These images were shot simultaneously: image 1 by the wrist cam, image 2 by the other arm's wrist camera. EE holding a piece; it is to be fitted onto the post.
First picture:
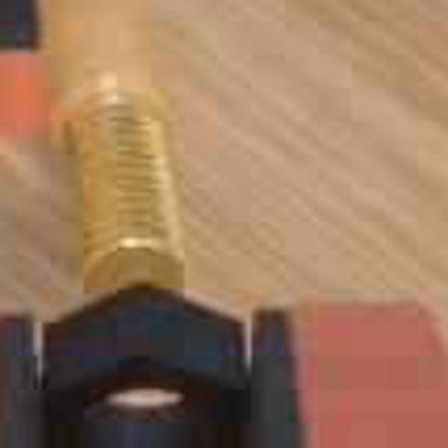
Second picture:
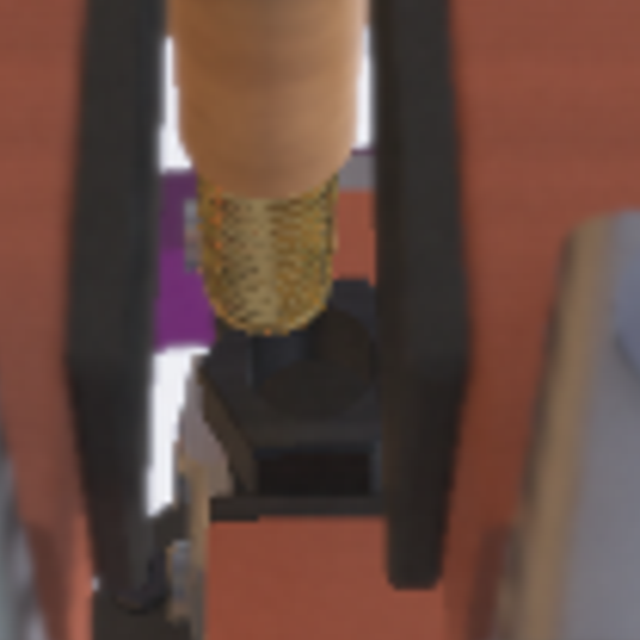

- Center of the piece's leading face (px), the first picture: (144, 361)
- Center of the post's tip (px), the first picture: (134, 283)
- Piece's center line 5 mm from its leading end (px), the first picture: (145, 436)
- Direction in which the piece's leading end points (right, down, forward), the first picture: [-0.02, -0.77, 0.63]
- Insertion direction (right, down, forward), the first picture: [-0.11, -0.79, 0.60]
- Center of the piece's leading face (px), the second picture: (311, 360)
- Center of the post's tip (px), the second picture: (267, 277)
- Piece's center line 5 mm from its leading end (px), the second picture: (314, 414)
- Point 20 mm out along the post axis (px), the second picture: (267, 463)
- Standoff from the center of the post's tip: 7.7 mm
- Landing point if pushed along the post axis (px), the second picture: (314, 282)
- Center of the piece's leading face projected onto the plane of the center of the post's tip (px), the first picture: (128, 253)

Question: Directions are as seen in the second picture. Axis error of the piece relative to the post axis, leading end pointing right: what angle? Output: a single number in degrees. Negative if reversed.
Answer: -2.4

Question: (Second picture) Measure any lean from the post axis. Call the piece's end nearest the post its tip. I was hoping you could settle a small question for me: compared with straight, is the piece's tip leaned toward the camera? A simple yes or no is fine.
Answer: No

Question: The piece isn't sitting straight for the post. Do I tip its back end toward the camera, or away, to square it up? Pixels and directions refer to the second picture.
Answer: Away

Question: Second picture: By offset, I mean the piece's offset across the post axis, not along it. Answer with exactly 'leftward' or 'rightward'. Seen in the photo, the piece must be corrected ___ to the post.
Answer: leftward

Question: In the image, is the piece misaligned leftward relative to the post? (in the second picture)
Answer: No

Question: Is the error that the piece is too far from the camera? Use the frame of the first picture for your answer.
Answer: No

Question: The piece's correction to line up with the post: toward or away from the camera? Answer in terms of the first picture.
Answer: Away

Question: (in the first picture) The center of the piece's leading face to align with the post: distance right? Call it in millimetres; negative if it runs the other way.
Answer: 0.1

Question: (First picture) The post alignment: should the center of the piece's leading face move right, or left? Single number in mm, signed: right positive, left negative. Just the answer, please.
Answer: 0.1
